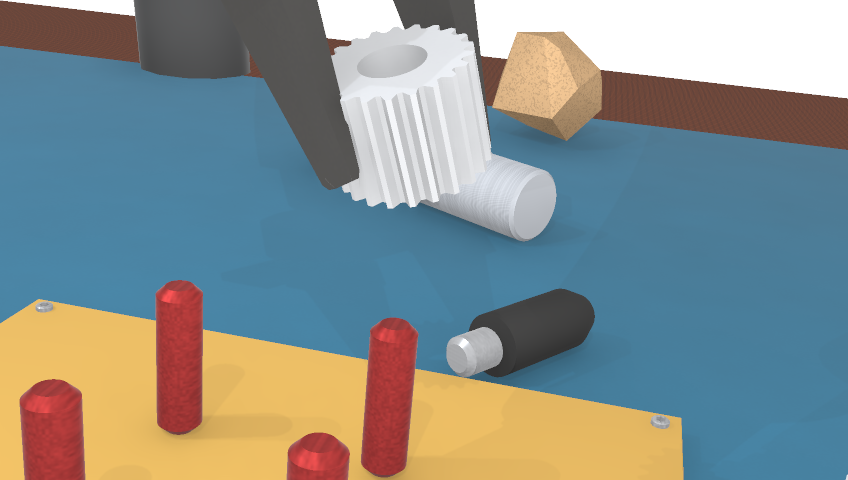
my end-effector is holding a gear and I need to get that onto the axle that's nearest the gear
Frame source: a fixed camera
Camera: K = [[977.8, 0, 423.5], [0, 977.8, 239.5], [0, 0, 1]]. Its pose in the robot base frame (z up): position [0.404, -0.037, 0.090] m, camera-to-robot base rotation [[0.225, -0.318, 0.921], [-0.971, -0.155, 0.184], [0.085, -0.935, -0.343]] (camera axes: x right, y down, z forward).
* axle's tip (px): (395, 323)
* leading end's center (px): (415, 163)
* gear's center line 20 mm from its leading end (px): (394, 72)
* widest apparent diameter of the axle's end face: 29 px
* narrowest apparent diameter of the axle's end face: 12 px
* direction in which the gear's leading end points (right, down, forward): [0.18, 0.80, 0.57]
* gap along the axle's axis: 35.6 mm
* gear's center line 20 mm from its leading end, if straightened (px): (423, 62)
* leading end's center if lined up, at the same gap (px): (408, 161)
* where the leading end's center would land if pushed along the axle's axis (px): (401, 326)

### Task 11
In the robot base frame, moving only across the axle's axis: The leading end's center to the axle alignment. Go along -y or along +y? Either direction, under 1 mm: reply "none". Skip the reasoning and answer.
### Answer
+y

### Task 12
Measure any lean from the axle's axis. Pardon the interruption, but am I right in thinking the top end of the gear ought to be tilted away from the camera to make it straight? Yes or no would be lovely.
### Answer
Yes

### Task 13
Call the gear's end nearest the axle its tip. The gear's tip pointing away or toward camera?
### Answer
away

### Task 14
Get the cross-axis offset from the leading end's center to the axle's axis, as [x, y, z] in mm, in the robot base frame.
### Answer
[0.9, 1.6, 0.0]

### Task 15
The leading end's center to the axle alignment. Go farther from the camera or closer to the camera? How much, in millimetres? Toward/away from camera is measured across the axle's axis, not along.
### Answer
farther, 1.3 mm

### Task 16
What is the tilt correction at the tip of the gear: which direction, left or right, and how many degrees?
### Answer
Left, 15°

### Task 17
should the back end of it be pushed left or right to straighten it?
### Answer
right

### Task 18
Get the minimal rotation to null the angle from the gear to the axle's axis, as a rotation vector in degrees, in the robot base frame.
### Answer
[12, 19, 0]
